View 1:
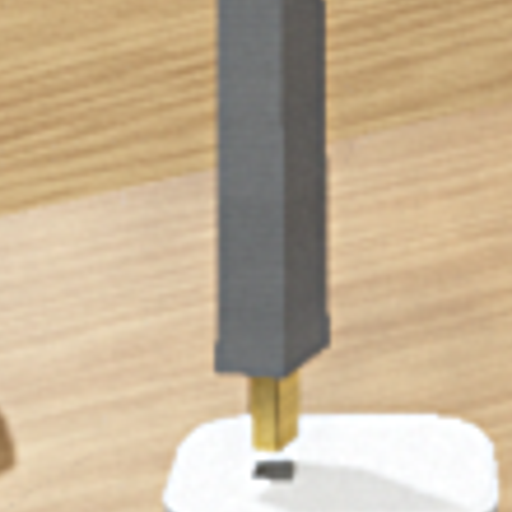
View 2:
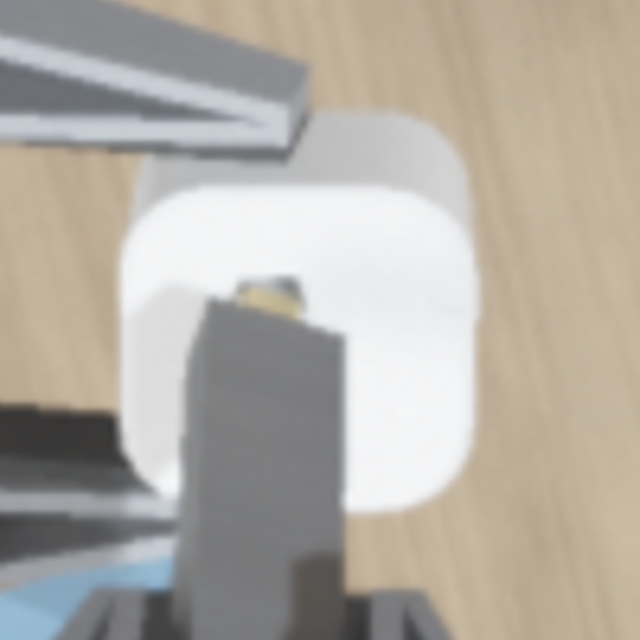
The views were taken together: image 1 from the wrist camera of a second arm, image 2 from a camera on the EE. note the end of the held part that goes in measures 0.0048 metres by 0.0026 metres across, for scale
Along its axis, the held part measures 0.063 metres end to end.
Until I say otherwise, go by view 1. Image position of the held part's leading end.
(274, 444)

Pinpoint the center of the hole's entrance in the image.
(273, 469)

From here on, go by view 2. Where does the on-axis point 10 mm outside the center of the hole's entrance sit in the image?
(264, 358)

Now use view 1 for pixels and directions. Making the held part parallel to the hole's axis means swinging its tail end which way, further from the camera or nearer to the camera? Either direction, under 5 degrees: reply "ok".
ok

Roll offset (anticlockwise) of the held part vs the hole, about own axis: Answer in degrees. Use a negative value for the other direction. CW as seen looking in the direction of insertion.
-17.3

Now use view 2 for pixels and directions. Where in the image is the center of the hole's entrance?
(269, 296)

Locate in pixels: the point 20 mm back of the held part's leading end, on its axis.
(263, 440)

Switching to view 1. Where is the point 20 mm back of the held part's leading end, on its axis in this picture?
(272, 181)

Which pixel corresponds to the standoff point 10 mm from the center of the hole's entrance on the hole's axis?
(273, 340)

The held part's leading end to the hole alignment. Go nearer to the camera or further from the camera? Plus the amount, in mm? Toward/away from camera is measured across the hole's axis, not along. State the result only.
0 mm

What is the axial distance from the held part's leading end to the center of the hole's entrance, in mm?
2

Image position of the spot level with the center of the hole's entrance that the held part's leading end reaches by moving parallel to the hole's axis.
(274, 469)

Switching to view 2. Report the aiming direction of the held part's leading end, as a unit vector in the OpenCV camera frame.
[-0.02, -0.25, 0.97]

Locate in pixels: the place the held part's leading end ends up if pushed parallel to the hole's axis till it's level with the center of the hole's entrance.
(269, 296)

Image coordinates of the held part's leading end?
(268, 308)

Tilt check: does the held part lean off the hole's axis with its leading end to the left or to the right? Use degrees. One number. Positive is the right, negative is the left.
-0.8

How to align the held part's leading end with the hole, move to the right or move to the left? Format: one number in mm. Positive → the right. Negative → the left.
0
